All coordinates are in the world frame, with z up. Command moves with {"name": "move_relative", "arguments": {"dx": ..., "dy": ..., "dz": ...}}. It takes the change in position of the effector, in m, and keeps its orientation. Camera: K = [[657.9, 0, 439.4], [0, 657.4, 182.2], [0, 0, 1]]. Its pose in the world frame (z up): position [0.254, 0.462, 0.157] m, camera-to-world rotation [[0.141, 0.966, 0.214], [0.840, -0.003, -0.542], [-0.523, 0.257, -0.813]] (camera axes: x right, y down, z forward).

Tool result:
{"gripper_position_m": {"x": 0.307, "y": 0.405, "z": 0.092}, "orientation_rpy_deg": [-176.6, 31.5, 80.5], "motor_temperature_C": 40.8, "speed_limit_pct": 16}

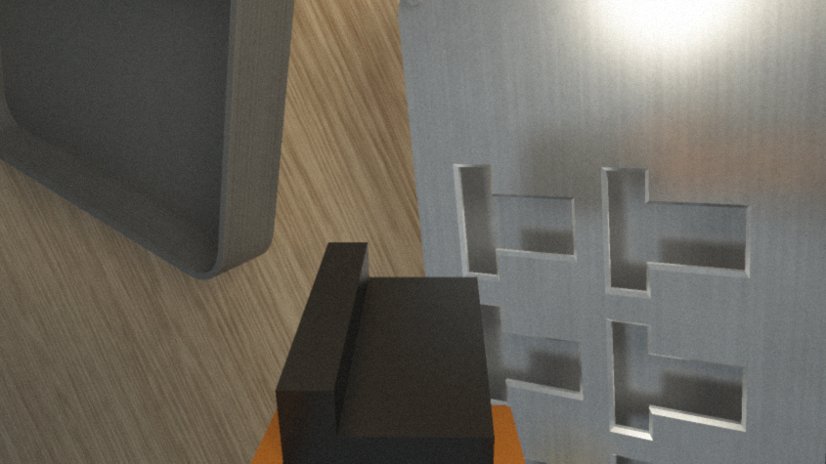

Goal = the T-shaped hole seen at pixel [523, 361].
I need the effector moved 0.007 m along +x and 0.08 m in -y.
{"name": "move_relative", "arguments": {"dx": 0.007, "dy": -0.080, "dz": 0.000}}
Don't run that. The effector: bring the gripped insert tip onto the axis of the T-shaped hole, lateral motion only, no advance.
{"name": "move_relative", "arguments": {"dx": 0.034, "dy": 0.003, "dz": 0.000}}
